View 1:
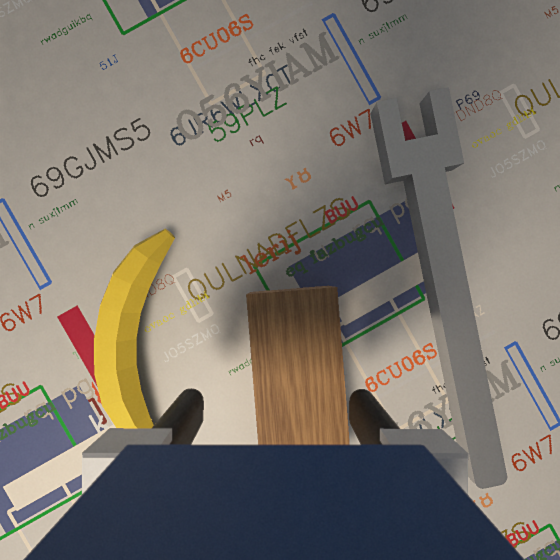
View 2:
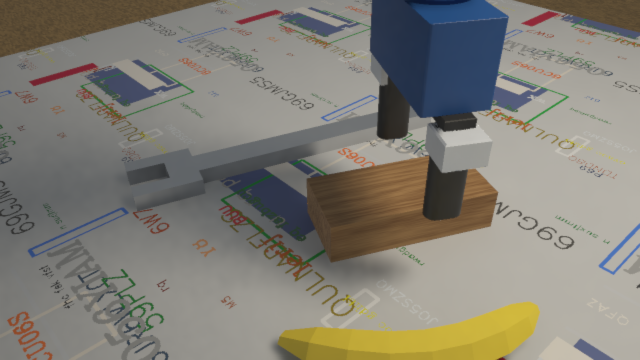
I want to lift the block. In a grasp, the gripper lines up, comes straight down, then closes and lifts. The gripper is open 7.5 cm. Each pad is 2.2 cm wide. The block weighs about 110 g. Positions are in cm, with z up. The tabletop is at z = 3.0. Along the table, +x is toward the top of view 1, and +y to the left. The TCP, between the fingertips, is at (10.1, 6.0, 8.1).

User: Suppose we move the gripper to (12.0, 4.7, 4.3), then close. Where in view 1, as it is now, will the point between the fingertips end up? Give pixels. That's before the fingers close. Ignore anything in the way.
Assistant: (296, 353)

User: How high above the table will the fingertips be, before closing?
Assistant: 1.3 cm

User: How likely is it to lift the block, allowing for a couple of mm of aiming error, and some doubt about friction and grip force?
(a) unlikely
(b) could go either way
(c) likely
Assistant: c
